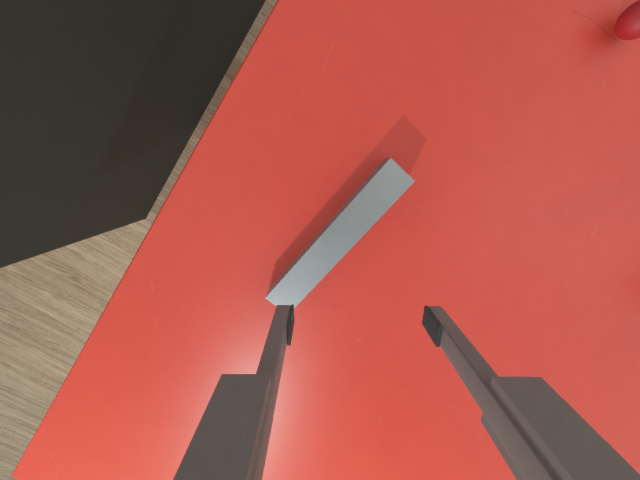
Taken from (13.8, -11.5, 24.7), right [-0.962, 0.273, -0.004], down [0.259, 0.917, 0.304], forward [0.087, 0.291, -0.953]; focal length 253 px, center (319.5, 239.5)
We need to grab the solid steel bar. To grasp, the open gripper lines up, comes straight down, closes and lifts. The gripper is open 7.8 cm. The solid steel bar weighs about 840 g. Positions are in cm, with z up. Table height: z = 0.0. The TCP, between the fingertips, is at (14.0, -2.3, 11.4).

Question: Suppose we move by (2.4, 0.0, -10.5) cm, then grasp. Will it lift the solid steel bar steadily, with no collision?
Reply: No

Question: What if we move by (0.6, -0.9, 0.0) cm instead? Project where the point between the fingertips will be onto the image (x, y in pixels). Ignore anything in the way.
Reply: (346, 303)

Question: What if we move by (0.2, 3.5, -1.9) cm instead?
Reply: (362, 339)
